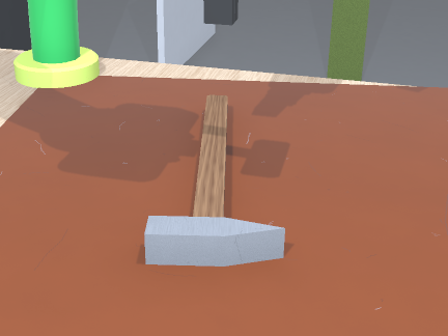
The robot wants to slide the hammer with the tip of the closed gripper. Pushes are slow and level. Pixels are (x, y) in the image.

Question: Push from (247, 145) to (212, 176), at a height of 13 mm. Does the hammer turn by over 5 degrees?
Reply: Yes.
